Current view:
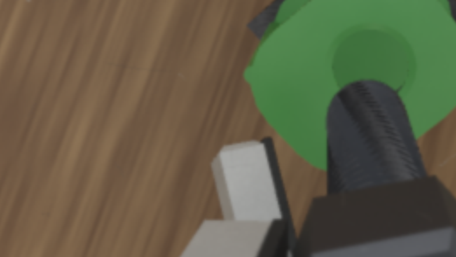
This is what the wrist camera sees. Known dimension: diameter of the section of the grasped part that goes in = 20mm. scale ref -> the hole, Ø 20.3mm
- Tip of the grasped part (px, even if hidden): (366, 116)
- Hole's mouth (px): (370, 68)
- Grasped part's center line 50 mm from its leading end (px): (379, 201)
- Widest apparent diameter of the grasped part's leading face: 74 px
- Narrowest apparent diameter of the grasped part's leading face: 70 px
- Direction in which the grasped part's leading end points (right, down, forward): [-0.12, -0.35, 0.93]
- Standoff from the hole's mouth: 20 mm
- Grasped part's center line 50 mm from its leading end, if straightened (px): (365, 206)
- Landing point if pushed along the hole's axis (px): (366, 92)

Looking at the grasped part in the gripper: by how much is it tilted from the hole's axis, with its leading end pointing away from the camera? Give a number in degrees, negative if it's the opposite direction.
1

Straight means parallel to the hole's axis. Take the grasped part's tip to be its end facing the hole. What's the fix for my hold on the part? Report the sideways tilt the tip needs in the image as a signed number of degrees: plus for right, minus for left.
3°

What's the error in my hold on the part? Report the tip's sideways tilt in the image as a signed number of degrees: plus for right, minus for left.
-3°

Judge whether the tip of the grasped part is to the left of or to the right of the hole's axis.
Left

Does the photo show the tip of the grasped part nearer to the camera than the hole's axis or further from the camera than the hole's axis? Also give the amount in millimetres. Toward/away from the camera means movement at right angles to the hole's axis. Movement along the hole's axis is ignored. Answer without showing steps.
Further, 7 mm

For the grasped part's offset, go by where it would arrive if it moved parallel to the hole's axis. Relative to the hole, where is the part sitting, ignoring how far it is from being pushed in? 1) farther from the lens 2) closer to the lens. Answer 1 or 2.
1
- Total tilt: 3°
